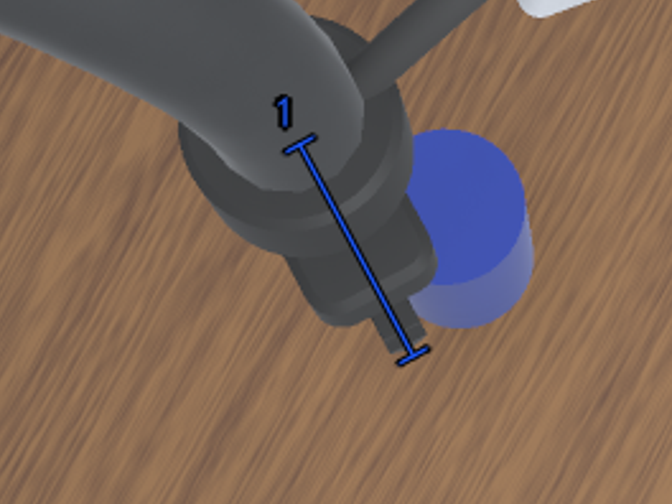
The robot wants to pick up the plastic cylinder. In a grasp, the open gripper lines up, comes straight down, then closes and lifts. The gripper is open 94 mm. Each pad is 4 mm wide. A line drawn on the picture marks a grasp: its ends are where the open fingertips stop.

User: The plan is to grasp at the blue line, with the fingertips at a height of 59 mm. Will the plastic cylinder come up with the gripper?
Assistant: No.
